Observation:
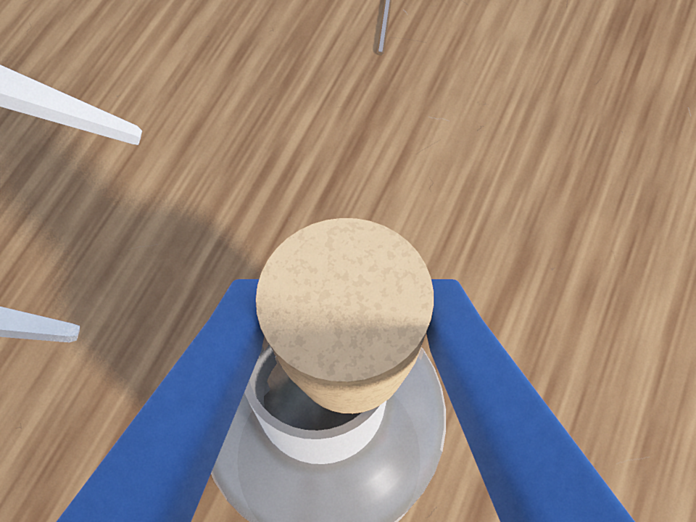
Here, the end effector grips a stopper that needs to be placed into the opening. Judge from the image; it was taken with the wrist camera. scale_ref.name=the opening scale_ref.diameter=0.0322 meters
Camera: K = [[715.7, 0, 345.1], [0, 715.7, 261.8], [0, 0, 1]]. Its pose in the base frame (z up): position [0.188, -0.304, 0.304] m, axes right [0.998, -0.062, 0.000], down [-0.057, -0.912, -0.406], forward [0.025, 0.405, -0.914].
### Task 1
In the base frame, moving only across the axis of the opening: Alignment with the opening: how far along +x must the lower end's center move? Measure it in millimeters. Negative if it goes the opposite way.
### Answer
-8.0

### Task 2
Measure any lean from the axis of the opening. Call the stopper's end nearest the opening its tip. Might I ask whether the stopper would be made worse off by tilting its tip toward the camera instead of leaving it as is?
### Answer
Yes

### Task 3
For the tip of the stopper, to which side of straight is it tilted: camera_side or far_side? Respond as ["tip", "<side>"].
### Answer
["tip", "camera_side"]

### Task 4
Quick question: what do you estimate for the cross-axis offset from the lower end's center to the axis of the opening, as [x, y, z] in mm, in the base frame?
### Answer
[-8.0, 0.2, 0.0]

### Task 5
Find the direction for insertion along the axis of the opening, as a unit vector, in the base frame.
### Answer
[0.00, 0.00, -1.00]

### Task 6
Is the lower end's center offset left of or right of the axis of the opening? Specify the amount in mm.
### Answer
8.0 mm right

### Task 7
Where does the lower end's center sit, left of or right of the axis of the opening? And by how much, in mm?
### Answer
8.0 mm right

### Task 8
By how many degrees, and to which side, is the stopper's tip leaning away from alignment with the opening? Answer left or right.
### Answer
1.9 degrees, right

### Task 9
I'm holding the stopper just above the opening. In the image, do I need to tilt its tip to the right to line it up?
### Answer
No

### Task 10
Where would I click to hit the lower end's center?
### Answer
(350, 357)

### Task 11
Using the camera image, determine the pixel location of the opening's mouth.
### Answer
(316, 361)

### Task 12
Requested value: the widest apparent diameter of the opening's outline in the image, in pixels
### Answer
137

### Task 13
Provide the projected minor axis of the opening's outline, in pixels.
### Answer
131

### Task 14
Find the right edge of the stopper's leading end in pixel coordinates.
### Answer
(406, 353)

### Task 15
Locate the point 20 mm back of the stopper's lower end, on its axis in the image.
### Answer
(347, 326)

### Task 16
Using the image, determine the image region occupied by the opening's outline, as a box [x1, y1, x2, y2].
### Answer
[247, 297, 384, 430]

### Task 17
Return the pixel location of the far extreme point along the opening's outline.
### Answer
(313, 297)

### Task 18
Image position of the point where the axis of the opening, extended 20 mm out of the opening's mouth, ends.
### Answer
(312, 334)

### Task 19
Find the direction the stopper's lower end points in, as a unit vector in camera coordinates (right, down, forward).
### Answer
[0.04, 0.44, 0.90]

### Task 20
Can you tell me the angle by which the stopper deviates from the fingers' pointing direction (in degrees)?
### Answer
48.9

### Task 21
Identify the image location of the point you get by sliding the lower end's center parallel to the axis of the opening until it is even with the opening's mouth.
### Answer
(350, 360)
